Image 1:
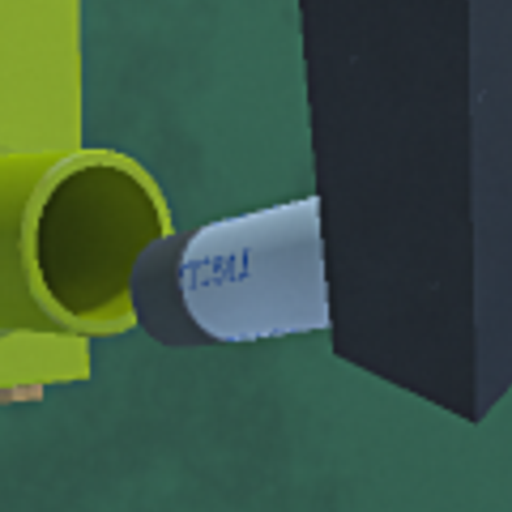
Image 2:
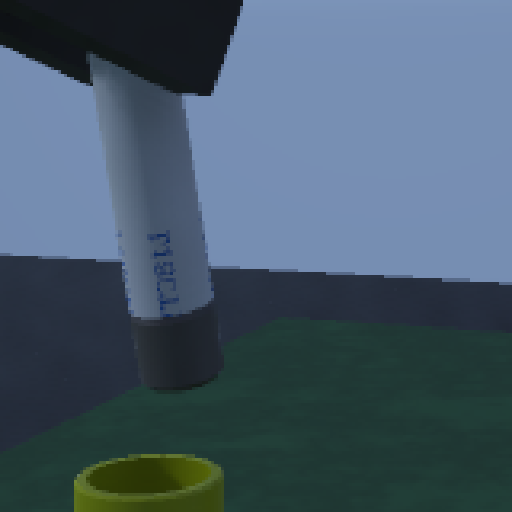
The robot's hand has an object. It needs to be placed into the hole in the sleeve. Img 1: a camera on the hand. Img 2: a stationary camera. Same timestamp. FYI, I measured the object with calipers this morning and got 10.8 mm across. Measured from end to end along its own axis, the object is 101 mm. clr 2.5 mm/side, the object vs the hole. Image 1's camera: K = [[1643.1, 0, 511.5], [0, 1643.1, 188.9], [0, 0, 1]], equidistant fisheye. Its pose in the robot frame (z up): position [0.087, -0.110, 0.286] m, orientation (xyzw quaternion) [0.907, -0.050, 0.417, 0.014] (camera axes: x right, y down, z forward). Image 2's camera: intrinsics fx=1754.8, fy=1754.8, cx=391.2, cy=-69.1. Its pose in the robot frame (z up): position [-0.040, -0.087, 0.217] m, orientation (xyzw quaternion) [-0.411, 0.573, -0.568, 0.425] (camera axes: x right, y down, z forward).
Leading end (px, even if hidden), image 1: (173, 292)
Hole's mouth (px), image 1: (101, 243)
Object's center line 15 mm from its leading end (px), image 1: (262, 274)
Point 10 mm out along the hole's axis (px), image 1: (160, 244)
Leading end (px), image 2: (183, 378)
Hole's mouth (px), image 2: (149, 474)
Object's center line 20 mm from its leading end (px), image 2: (159, 227)
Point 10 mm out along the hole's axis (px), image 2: (147, 395)
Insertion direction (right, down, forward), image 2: [0.02, 1.00, -0.01]
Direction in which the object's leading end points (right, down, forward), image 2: [0.14, 0.98, 0.12]
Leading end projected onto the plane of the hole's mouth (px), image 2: (185, 471)
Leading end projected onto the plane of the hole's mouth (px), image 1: (102, 289)
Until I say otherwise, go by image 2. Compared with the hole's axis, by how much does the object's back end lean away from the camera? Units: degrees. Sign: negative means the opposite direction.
-6
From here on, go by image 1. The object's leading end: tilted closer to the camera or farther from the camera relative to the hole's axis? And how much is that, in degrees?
6° farther
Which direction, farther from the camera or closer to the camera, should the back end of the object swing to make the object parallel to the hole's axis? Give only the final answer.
Farther
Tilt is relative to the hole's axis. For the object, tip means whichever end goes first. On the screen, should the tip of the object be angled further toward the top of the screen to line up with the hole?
Yes
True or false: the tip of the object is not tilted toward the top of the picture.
True
